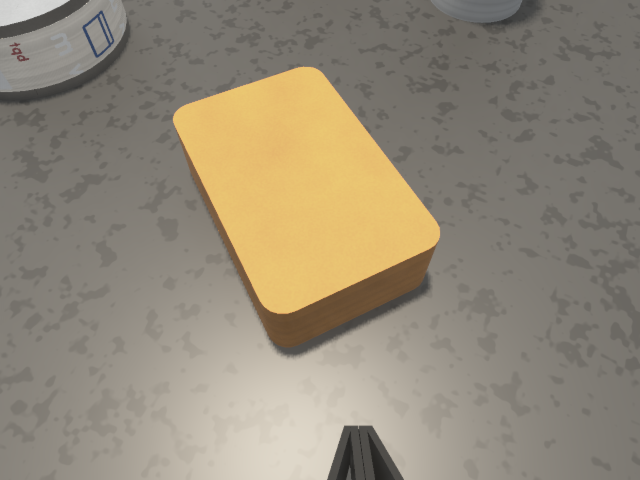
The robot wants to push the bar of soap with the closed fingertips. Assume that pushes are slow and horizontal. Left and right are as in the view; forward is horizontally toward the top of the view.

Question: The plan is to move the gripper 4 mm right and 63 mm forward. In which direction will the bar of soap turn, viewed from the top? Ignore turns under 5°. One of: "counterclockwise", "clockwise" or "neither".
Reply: counterclockwise

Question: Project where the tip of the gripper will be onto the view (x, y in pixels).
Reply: (363, 233)

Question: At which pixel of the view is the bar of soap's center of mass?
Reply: (297, 194)

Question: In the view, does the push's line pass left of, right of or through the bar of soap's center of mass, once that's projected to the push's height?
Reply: Right of it
